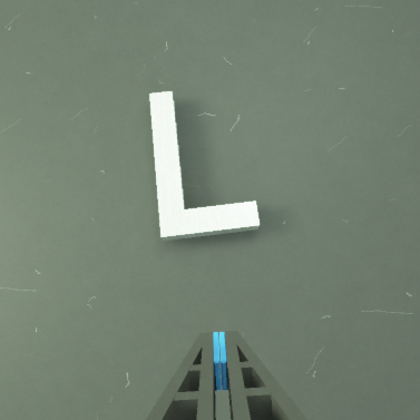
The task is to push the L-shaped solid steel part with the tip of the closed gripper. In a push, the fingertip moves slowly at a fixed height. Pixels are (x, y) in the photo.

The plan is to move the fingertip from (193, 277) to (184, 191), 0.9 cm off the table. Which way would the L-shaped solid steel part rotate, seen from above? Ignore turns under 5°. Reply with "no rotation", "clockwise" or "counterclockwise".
no rotation

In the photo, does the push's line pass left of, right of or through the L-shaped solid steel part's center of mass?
Through it

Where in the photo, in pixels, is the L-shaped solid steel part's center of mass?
(184, 180)
